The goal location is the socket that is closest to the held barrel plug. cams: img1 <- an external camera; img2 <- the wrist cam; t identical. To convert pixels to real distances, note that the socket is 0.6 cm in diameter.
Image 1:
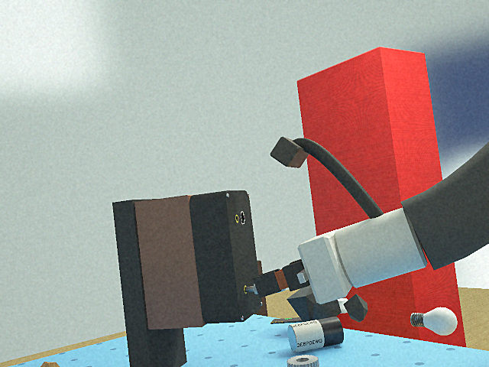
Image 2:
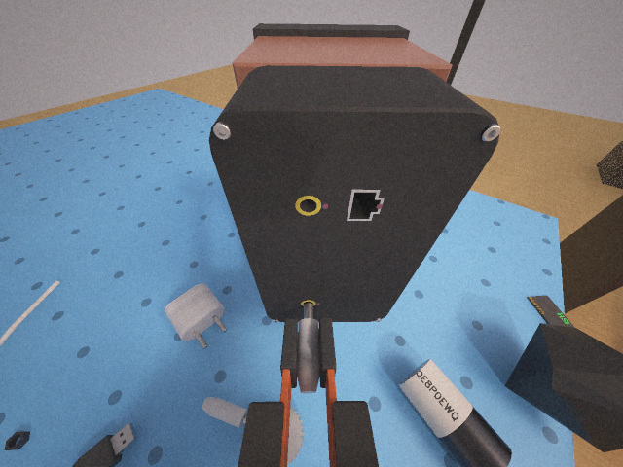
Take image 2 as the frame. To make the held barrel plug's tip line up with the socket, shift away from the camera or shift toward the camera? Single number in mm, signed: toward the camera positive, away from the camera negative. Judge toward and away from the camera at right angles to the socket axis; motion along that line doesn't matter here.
-0.2
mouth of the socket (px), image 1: (245,289)
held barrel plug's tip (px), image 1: (245,289)
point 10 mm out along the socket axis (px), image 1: (254,289)
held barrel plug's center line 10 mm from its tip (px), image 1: (254,288)
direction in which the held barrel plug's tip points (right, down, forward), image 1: [-0.94, 0.13, 0.31]
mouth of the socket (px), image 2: (308,303)
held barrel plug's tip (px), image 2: (308,303)
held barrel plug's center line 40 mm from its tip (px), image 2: (308,383)
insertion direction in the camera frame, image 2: [-0.01, -0.74, 0.67]
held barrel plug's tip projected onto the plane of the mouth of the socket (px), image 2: (308,303)
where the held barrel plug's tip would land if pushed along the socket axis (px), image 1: (245,289)
